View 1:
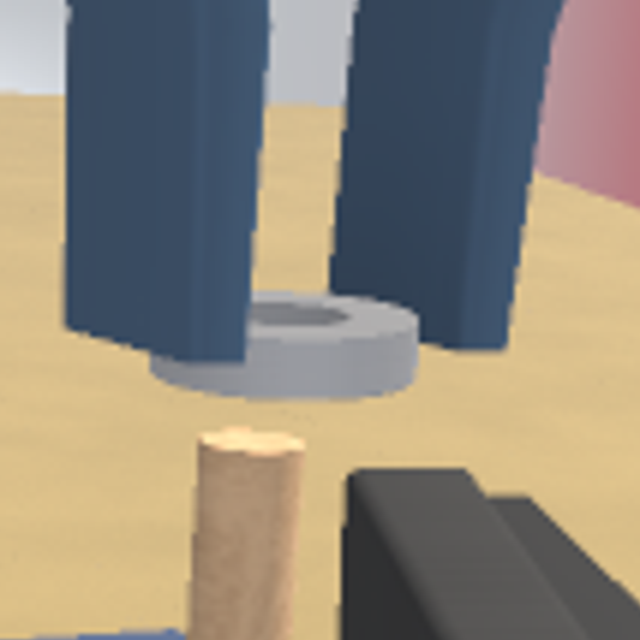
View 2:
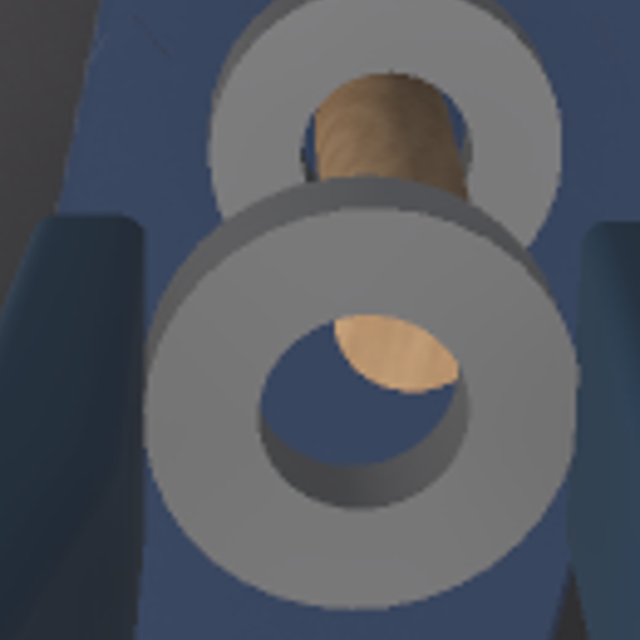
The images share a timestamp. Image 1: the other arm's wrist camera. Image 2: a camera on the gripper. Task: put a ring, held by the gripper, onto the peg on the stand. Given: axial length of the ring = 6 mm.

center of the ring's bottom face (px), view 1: (281, 374)
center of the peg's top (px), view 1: (251, 441)
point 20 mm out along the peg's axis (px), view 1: (266, 227)
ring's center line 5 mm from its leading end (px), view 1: (284, 321)
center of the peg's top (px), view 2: (415, 316)
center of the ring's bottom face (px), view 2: (356, 372)
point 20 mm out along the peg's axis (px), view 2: (440, 462)
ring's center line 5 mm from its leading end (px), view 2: (363, 408)
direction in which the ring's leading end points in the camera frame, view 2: [-0.11, -0.32, 0.94]
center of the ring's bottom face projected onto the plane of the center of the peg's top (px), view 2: (351, 332)
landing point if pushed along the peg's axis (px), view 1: (277, 436)

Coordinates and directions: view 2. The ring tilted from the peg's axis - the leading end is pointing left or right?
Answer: left
